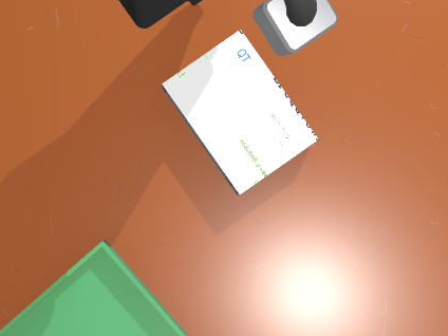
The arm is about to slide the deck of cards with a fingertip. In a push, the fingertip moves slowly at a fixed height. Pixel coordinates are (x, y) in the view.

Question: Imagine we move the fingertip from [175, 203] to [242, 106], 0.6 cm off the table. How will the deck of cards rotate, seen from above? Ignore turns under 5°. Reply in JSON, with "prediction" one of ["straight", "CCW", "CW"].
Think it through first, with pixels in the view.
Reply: In the view, it goes mostly up.
The center of mass is at [238, 113].
The push's line passes through the center of mass.
Pushing up, through the center of mass, slides it with almost no turn.
Answer: {"prediction": "straight"}
